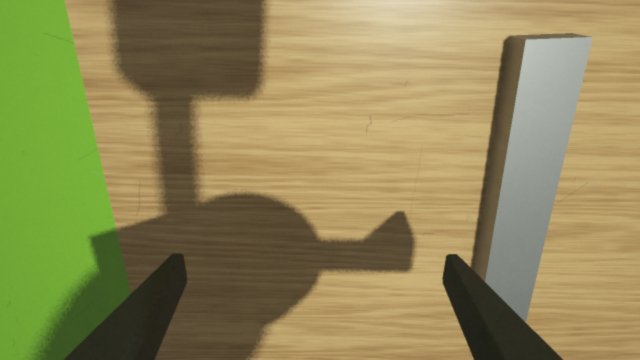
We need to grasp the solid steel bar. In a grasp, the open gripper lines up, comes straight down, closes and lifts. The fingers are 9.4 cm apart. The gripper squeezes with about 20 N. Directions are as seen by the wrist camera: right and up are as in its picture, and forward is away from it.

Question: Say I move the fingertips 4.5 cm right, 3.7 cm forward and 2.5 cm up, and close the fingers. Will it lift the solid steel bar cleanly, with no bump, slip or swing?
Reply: No

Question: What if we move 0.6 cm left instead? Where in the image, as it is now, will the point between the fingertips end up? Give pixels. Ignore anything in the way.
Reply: (298, 267)

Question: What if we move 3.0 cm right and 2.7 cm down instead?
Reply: (397, 341)
